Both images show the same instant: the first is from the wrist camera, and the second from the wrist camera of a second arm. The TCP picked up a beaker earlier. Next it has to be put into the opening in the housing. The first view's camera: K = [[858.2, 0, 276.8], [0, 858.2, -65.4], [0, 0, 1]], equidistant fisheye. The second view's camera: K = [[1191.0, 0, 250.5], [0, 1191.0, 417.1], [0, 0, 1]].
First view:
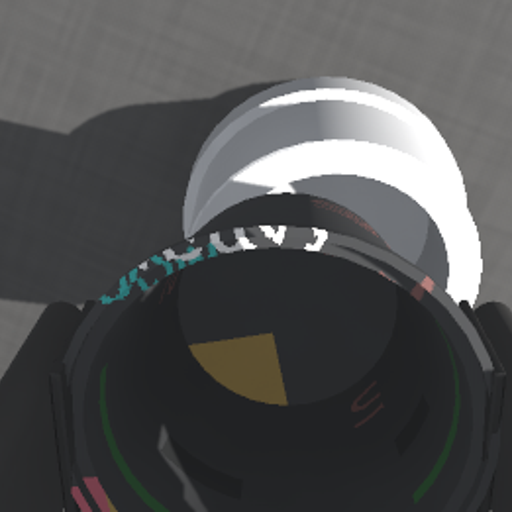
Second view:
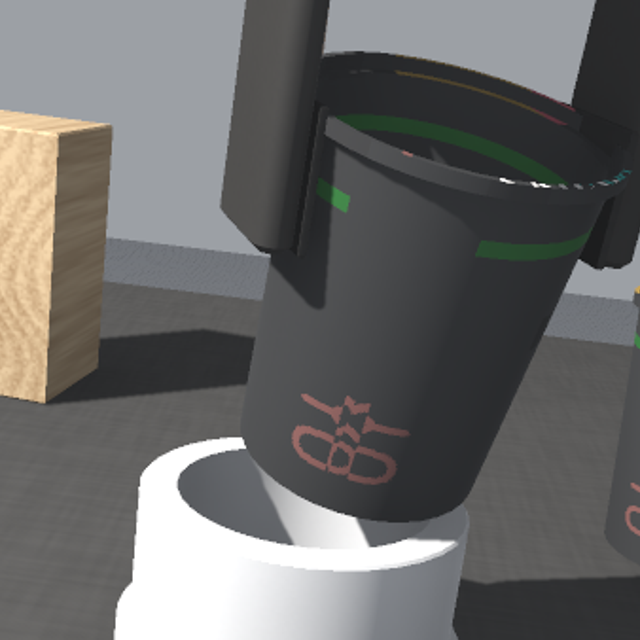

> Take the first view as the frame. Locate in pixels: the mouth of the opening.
[333, 280]

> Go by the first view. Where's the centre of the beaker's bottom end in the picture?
[287, 304]

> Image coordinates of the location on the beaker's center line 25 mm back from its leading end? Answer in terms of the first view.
[283, 355]

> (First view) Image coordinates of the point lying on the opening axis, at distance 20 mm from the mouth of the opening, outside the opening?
[341, 346]

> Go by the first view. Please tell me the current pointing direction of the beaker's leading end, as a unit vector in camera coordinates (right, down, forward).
[0.03, 0.16, 0.99]

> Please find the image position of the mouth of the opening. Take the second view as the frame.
[304, 493]

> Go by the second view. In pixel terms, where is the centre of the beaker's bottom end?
[357, 445]

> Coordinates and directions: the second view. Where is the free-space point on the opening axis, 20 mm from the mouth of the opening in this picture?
[320, 364]

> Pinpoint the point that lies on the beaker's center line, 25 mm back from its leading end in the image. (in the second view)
[403, 299]

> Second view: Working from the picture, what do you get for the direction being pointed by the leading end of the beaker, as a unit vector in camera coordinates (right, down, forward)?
[-0.21, 0.82, 0.53]

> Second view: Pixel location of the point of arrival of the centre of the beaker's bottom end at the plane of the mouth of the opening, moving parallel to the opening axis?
[350, 491]

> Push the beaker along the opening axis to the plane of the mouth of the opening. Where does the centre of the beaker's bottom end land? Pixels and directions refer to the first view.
[286, 281]

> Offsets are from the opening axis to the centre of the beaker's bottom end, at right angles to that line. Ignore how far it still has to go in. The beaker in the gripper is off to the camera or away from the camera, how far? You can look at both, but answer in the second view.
Away from the camera, 3.1 mm.

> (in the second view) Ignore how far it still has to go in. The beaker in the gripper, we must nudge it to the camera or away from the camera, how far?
To the camera, 3.1 mm.

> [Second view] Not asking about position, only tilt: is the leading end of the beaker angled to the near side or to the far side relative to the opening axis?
far side

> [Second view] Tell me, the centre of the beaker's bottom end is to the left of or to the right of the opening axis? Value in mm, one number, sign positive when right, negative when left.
6.8

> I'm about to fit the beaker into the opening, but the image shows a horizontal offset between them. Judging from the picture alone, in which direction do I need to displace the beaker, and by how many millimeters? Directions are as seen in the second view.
Left, 6.8 mm.

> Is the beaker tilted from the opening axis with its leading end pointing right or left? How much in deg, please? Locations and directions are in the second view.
left, 8°

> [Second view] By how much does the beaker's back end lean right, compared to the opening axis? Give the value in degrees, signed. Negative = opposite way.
8
